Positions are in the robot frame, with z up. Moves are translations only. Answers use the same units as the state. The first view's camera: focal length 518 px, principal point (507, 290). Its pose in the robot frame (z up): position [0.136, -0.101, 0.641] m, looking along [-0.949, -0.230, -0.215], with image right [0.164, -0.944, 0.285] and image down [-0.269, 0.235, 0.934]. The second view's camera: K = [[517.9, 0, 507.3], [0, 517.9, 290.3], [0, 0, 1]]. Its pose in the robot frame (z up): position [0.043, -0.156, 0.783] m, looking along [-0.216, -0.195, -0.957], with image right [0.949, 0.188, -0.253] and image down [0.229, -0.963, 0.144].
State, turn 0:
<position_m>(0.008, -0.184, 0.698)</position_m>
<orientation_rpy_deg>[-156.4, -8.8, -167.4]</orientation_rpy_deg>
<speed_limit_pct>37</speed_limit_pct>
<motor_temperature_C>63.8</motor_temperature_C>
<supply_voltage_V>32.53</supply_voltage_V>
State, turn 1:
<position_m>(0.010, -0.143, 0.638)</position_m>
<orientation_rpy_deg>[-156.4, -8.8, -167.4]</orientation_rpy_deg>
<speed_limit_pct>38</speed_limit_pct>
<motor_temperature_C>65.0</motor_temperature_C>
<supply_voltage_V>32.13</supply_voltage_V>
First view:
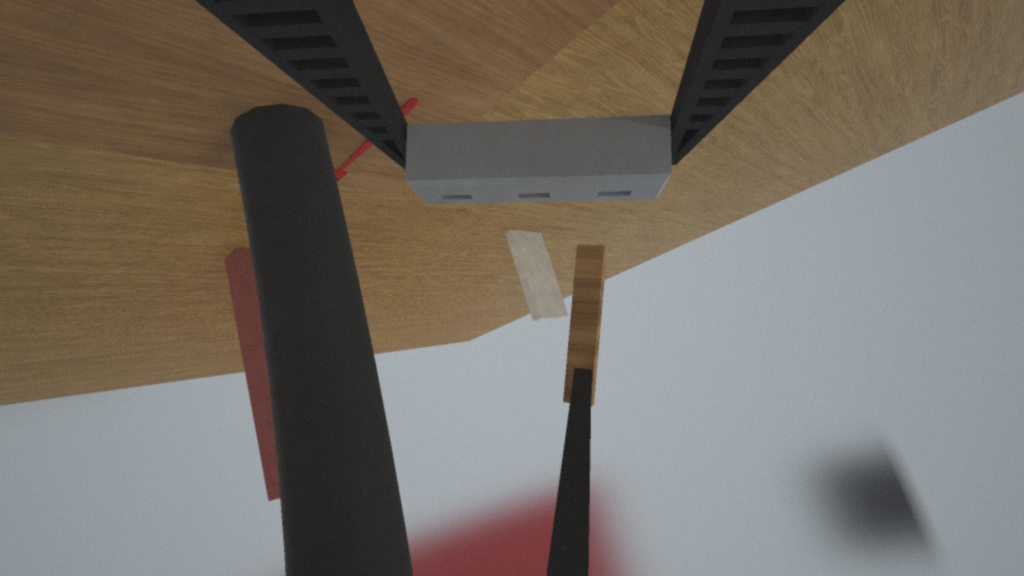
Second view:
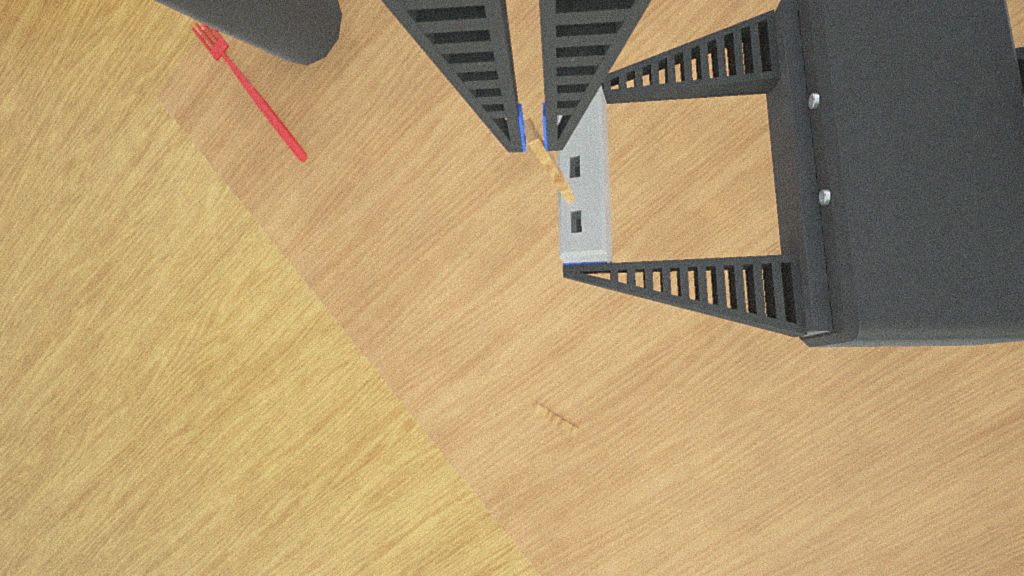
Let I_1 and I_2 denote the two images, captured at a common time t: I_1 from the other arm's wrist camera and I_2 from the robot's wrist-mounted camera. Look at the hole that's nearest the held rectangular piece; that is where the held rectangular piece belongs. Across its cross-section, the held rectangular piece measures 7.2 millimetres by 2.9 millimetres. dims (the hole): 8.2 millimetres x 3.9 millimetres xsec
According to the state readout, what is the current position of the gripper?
(0.010, -0.143, 0.638)
